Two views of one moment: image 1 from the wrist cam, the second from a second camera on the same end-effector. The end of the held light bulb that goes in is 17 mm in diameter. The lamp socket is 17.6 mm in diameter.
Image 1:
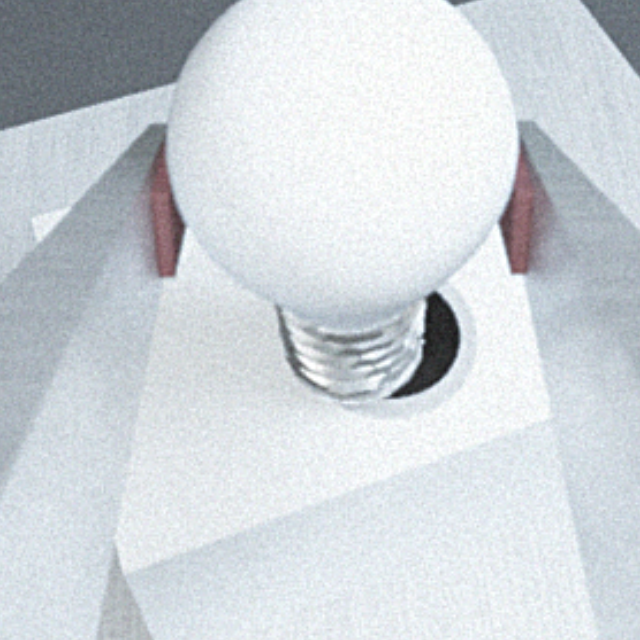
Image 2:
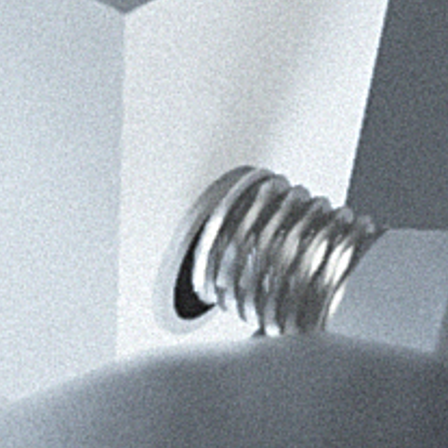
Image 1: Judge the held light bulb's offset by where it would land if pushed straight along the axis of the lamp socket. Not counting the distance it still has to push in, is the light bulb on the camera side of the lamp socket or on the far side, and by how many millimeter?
On the camera side, 2.6 mm.
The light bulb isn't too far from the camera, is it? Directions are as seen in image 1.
No, it isn't.
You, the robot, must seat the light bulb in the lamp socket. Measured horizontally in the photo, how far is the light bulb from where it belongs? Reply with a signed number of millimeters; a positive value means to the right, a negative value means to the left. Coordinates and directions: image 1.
-4.3 mm
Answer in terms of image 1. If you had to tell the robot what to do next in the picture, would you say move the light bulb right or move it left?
I'd say move it right.
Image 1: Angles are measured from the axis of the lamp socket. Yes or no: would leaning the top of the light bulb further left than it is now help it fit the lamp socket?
no
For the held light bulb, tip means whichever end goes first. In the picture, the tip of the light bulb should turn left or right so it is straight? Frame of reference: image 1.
left
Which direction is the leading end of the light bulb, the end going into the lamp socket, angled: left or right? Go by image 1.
right
